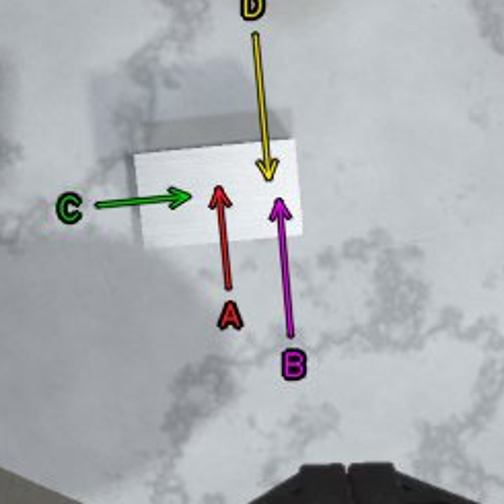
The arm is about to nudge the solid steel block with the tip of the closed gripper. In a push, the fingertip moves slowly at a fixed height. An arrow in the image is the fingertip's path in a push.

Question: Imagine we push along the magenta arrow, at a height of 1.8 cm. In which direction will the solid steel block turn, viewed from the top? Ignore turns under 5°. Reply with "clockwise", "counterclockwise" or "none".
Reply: counterclockwise
